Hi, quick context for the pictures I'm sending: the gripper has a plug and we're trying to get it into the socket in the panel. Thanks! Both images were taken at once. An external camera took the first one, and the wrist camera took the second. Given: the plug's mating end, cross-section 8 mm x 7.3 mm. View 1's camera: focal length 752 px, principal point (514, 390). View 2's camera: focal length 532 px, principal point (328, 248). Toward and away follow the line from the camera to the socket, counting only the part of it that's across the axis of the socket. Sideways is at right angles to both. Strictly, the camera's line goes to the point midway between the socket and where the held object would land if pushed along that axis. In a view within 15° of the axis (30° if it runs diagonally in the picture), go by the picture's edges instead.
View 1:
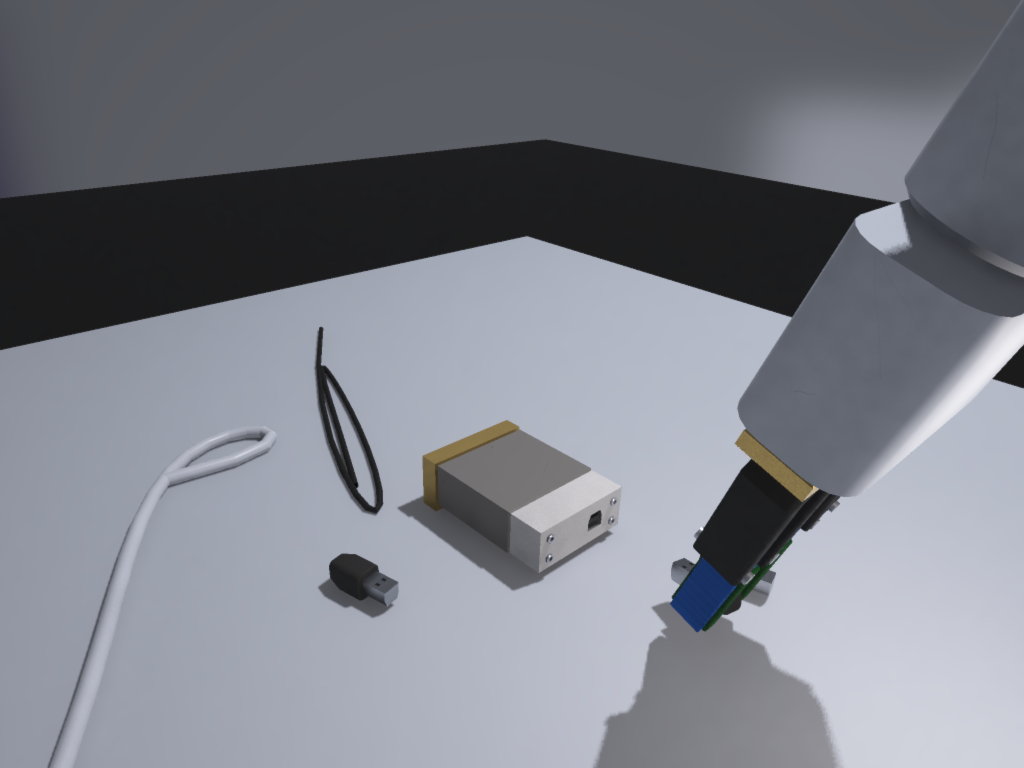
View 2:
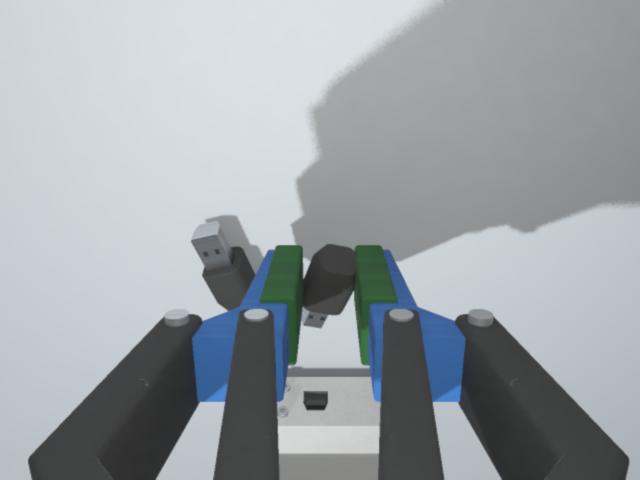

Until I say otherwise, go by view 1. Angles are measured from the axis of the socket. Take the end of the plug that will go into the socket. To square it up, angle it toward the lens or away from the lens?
Toward the lens
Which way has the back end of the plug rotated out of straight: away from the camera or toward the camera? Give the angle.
Toward the camera, 19°
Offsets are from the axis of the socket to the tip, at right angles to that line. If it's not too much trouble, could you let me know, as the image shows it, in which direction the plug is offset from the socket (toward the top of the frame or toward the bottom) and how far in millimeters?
Toward the top of the frame, 0.8 mm
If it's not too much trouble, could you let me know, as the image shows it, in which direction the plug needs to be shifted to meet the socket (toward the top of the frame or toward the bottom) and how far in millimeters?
Toward the bottom of the frame, 0.8 mm
